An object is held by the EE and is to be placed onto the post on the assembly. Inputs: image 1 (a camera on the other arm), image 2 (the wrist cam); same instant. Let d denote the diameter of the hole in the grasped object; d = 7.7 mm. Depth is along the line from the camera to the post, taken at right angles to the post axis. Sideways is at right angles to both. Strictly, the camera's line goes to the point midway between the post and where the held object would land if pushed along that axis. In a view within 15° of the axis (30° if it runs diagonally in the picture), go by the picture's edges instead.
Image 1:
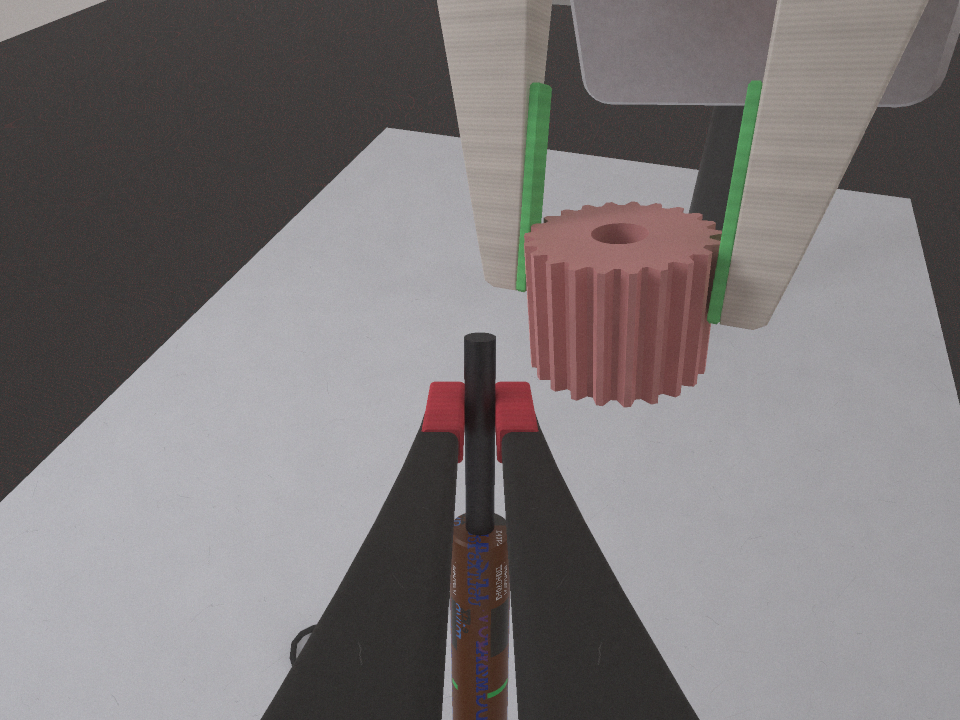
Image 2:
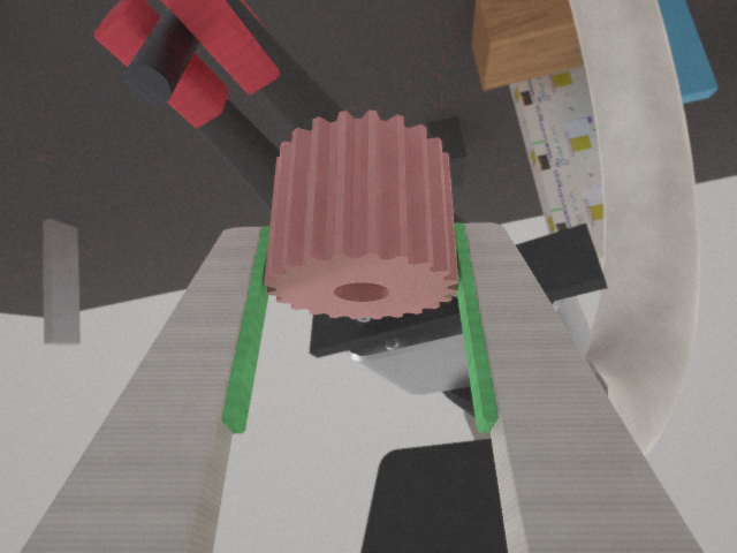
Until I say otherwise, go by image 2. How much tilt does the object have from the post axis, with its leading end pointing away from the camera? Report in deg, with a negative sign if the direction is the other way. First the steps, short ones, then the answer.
Leading end at [363, 171]
10 mm back along its center line: [362, 229]
If it were straight, that would be at [359, 219]
The difference has a component of 10.3 px further from the camera
At about 5.1 px/mm, that's 10.3 / 5.1 = 2.0 mm
Its back end leans asin(2.0 / 10) = 12° that way, so its leading end points nearer to the camera
=> -12
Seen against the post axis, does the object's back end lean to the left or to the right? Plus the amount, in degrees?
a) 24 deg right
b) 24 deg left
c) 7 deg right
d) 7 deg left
c
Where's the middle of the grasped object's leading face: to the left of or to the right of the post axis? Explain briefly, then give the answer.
Leading end at [363, 171], post at [147, 85]
Gap along the axis ≈ 4.9 mm
Pushed straight on, it lands at [364, 151]
Its miss has a component of 226.5 px to the right
Scale that way ≈ 7.0 px/mm
Offset = 226.5 / 7.0 = 32.4 mm
=> right
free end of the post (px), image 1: [479, 337]
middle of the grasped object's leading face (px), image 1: [615, 355]
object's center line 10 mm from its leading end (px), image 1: [617, 297]
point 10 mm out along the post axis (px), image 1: [479, 286]
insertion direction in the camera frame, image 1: [0.00, 0.94, 0.34]
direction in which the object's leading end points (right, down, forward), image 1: [0.10, 0.84, 0.54]
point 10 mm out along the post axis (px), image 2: [121, 129]
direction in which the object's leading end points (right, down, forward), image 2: [0.00, -0.93, 0.37]
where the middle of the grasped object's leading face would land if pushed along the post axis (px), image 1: [613, 385]
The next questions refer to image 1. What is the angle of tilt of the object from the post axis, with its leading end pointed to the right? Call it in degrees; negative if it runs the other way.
+4
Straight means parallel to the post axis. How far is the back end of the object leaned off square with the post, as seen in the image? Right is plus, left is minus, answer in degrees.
-4°
